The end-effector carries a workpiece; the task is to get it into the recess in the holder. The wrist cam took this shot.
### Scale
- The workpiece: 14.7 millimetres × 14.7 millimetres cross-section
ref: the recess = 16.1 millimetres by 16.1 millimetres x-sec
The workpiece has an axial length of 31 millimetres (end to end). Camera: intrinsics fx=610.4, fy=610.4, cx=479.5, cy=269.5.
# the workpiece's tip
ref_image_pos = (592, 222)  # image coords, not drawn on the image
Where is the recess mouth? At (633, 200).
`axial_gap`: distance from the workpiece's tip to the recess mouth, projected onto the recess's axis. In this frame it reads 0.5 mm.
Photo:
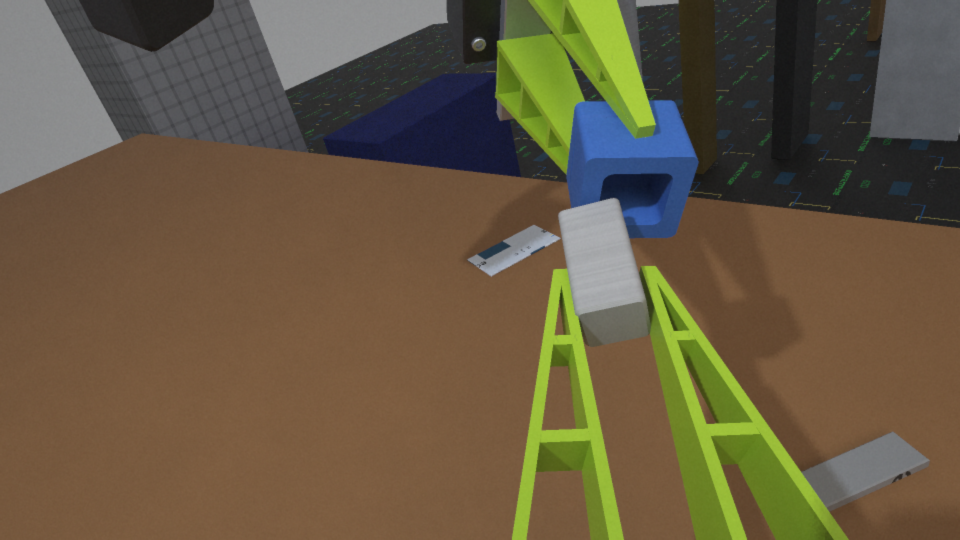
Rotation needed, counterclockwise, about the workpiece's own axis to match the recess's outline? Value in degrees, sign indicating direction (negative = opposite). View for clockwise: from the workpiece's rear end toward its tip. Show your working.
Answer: Across its tip, its midline runs from (565, 229) to (618, 216)
Matched to the recess, that would run from (565, 223) to (618, 222)
So it's rolled about 17° counterclockwise
So: -17
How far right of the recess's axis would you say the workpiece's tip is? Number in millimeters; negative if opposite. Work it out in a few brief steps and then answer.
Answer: Tip at (592, 222), recess at (633, 200)
Gap along the axis ≈ 0.5 mm
Pushed straight in, it lands at (591, 221)
Its miss has a component of 45.3 px left
Scale that way ≈ 4.26 px/mm
Offset = 45.3 / 4.26 = 10.6 mm
So: -10.6
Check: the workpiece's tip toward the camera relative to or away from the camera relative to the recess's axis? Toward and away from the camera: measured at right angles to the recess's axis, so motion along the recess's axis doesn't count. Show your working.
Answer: Tip at (592, 222), recess at (633, 200)
Gap along the axis ≈ 0.5 mm
Pushed straight in, it lands at (591, 221)
Its miss has a component of 10.9 px away from the camera
Scale that way ≈ 3.0 px/mm
Offset = 10.9 / 3.0 = 3.6 mm
So: away
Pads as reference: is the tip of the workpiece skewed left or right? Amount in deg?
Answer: 0°
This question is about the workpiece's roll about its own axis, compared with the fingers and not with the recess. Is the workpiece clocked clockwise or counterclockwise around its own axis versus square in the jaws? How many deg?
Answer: counterclockwise, 17°
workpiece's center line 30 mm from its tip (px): (614, 322)
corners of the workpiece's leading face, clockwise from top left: (560, 211), (614, 197), (622, 234), (571, 246)
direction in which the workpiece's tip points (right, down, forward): [-0.04, -0.75, 0.65]
